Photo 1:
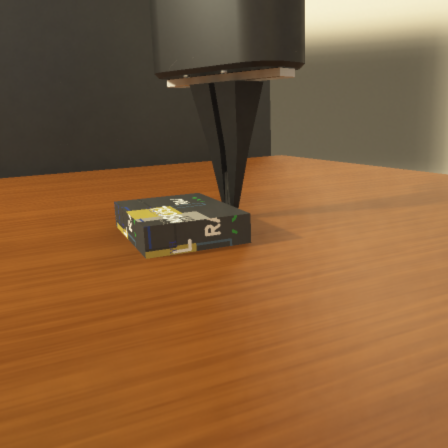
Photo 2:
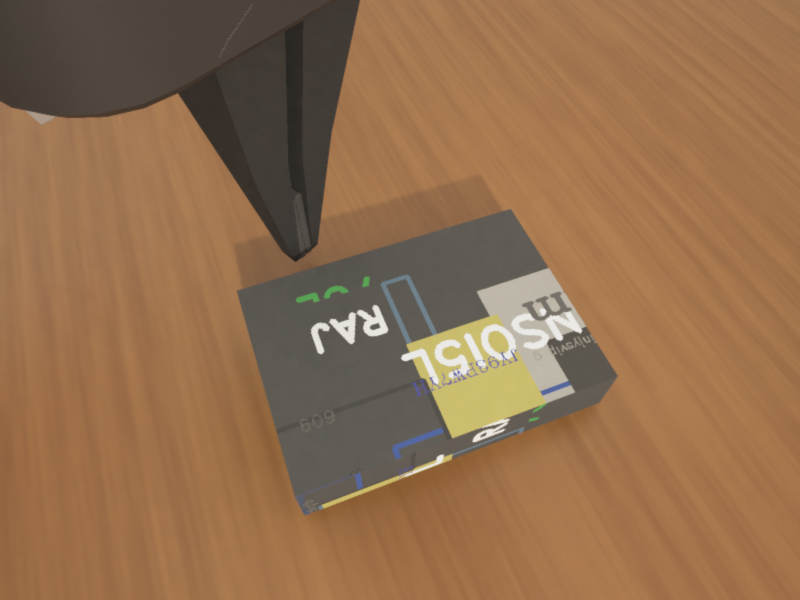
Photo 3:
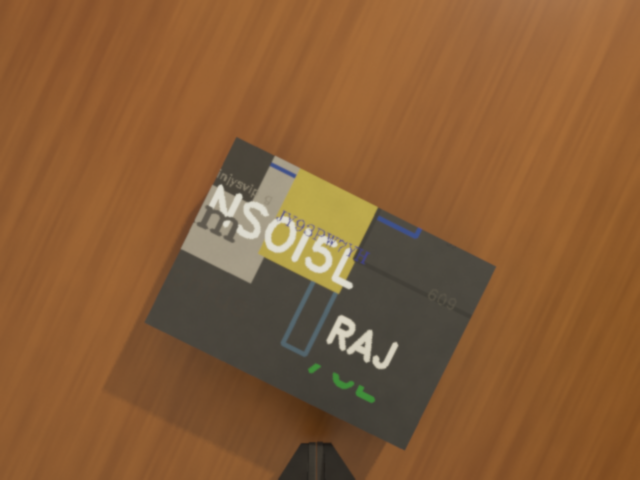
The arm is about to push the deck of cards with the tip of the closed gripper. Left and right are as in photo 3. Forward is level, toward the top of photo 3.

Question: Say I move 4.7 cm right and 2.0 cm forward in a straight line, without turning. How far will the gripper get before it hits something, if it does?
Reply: About 1.3 cm
